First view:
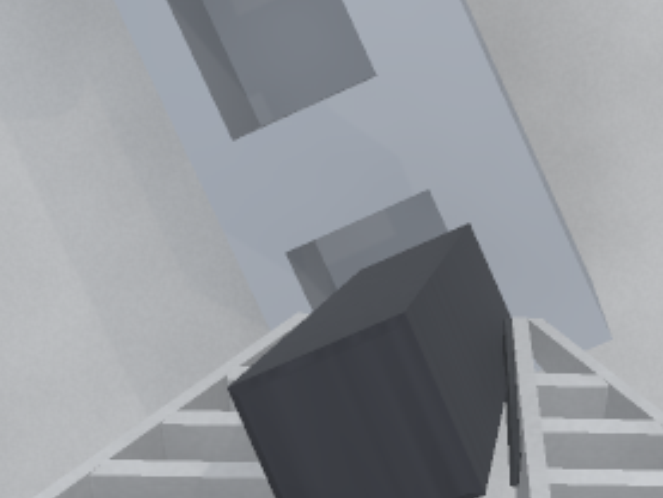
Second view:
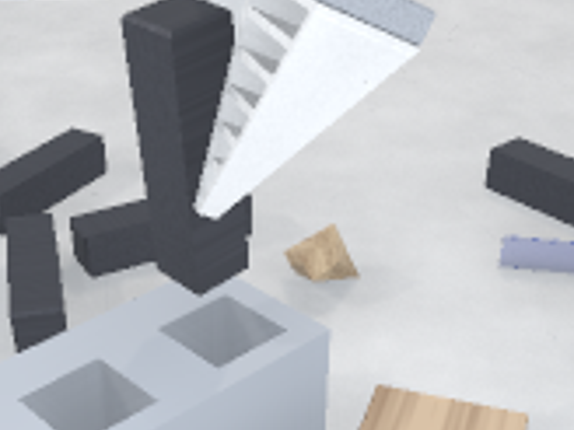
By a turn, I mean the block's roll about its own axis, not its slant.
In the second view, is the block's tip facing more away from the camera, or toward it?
away
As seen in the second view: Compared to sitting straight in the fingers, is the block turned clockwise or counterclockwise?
counterclockwise
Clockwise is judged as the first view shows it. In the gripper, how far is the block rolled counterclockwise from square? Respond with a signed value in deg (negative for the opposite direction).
+25
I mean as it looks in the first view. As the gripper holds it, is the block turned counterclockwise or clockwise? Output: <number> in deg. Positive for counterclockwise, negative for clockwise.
+25
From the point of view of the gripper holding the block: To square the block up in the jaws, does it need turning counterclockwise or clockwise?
clockwise
